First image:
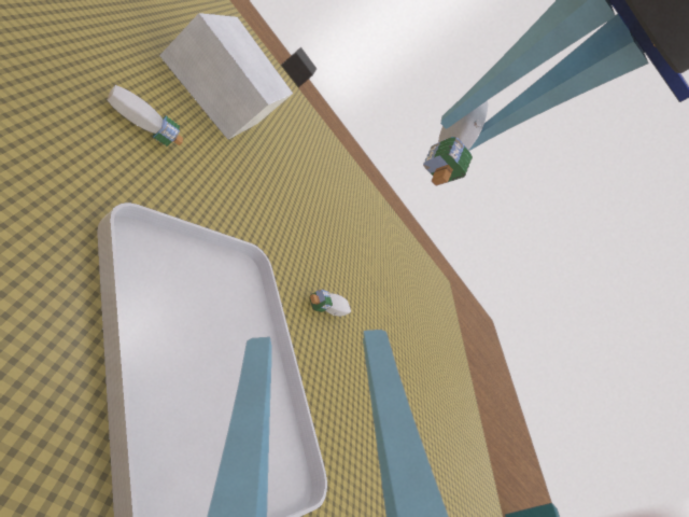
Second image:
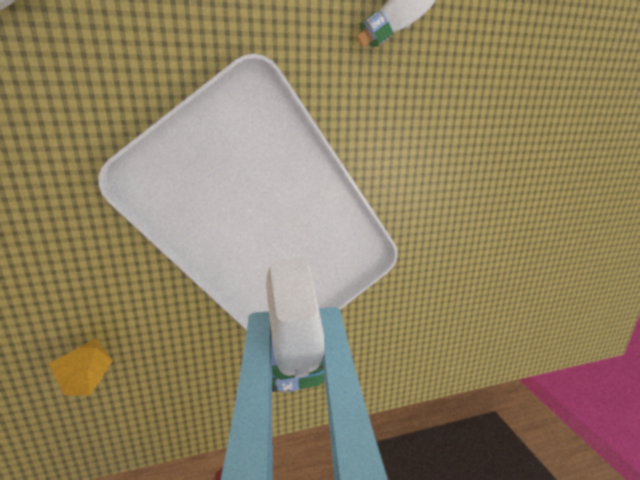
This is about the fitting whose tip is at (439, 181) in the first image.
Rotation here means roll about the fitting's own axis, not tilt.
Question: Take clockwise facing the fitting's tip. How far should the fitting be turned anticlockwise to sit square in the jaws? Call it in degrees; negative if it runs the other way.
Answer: +6

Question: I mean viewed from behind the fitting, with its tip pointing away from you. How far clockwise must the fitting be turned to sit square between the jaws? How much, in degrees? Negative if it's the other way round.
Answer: +6
